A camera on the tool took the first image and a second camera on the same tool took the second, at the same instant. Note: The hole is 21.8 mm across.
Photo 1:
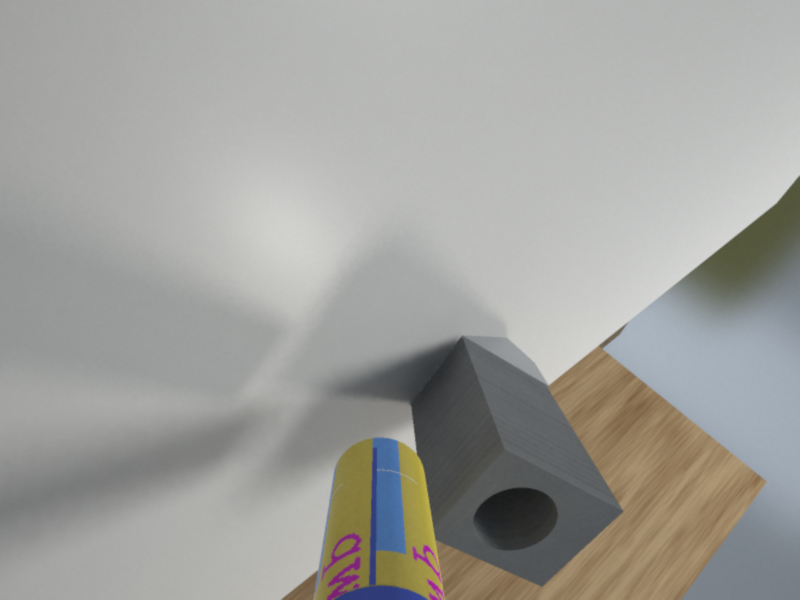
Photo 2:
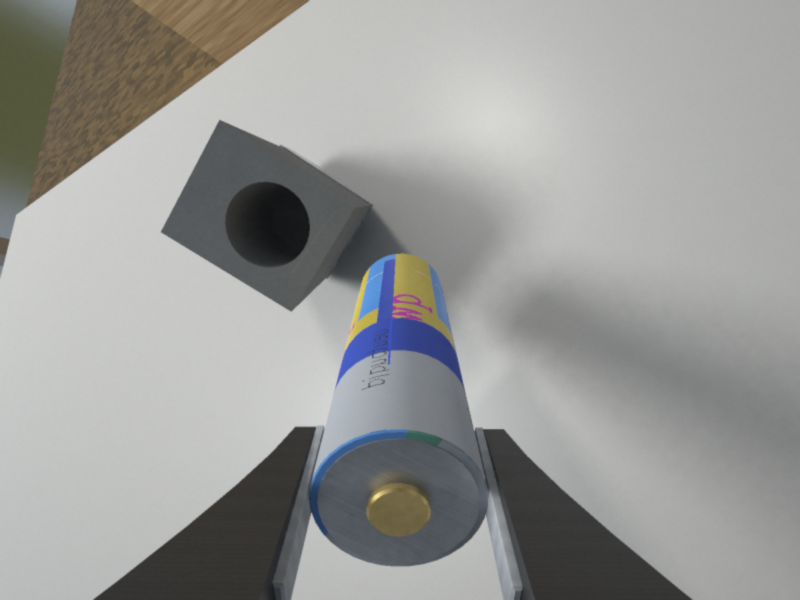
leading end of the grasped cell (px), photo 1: [379, 477]
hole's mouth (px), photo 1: [515, 520]
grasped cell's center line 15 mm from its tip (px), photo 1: [379, 523]
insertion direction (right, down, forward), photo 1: [-0.05, -0.39, 0.92]
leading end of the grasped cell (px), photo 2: [401, 292]
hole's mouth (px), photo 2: [267, 225]
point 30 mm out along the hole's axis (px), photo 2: [221, 233]
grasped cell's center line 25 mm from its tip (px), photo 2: [400, 334]
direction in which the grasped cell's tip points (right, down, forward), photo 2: [0.01, -0.37, 0.93]
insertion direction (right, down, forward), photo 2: [0.01, -0.21, 0.98]
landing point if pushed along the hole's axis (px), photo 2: [401, 290]
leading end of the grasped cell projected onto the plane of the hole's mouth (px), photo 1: [379, 471]

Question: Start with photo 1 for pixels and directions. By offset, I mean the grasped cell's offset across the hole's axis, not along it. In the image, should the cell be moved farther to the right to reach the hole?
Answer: Yes

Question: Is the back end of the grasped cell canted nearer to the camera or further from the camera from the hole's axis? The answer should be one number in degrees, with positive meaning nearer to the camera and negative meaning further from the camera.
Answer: 9

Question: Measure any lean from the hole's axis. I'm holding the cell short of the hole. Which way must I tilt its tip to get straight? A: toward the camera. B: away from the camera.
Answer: A

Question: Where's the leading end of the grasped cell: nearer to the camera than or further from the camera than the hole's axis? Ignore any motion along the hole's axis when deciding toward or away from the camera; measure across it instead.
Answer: nearer

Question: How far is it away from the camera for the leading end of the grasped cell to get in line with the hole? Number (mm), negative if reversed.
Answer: 23.2

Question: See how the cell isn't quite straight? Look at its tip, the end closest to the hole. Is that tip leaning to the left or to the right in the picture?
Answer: Left

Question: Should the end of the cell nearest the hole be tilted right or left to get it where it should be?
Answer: right
